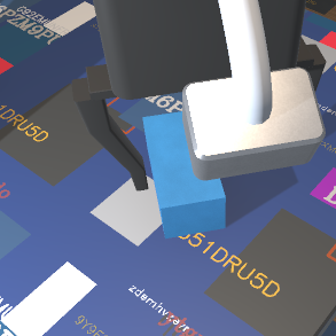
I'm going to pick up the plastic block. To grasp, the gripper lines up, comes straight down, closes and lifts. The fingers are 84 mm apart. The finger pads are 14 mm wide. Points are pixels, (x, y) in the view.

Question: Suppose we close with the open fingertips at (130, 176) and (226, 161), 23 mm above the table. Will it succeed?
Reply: Yes
